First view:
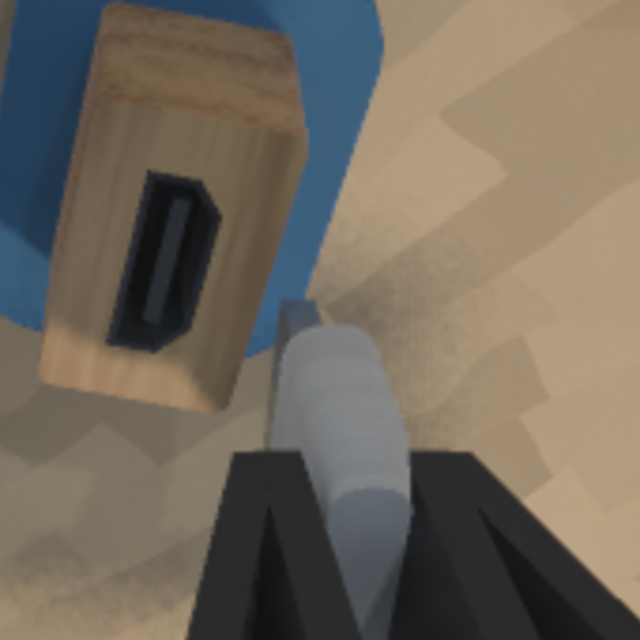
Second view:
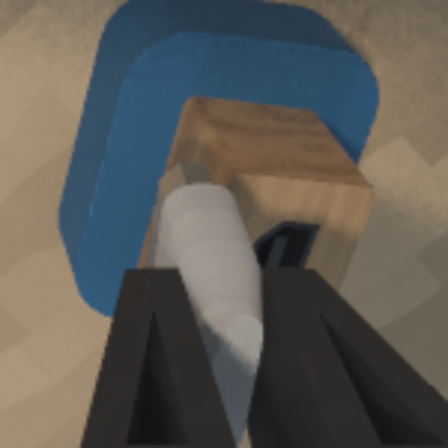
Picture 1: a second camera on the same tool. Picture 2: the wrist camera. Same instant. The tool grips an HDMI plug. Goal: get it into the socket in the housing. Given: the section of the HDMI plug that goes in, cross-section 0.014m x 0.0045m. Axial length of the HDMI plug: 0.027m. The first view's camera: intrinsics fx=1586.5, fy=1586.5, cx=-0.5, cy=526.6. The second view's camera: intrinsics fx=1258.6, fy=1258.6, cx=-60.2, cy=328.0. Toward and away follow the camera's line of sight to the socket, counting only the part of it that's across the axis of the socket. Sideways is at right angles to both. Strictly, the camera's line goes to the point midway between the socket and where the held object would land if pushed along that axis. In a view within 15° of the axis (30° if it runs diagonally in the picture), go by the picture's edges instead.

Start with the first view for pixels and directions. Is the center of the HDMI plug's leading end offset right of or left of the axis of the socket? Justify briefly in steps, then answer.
Leading end at (298, 372), socket at (165, 268)
Gap along the axis ≈ 0.5 mm
Pushed straight in, it lands at (298, 369)
Its miss has a component of 126.3 px right
Scale that way ≈ 12.57 px/mm
Offset = 126.3 / 12.57 = 10.0 mm
Answer: Right

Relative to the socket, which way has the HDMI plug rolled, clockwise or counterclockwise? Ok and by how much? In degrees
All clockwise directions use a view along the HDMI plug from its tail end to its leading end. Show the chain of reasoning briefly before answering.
Across its leading end, its midline runs from (271, 372) to (326, 372)
Matched to the socket, that would run from (271, 368) to (325, 376)
So it's rolled about 9° counterclockwise
Answer: Counterclockwise, 9°

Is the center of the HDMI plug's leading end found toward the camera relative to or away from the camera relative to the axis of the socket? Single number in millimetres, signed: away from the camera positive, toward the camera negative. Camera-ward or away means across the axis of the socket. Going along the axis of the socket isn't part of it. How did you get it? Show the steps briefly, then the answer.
The first view: leading end at (298, 372), socket at (165, 268)
The second view: leading end at (175, 219), socket at (268, 284)
Let g be the gap along the axis, d the offset away from the first view's camera, and s the offset to the right in the first view
s ≈ 10.0 mm
In the first view it looks 8.6 mm out along the axis: 0.51 g + 0.86 d - 0.07 s = 8.6
In the second view it looks -10.4 mm out along the axis: 0.61 g - 0.73 d - 0.31 s = -10.4
Solving: g = 0.6 mm, d = 10.5 mm
Answer: 10.5

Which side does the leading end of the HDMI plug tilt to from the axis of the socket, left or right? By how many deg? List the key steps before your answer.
Leading end at (298, 372)
20 mm back along its center line: (340, 520)
If it were straight, that would be at (316, 528)
The difference has a component of 24.5 px right
At about 14.16 px/mm, that's 24.5 / 14.16 = 1.7 mm
Its tail end leans asin(1.7 / 20) = 5° that way, so its leading end points left
Answer: Left, 5°
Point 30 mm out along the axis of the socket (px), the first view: (165, 507)
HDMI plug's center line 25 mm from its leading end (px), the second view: (217, 372)
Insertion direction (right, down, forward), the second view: [-0.08, -0.57, 0.82]
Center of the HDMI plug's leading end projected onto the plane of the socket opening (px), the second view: (174, 217)

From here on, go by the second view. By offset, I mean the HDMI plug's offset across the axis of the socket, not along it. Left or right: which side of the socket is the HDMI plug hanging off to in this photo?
left

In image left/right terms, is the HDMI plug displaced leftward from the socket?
Yes
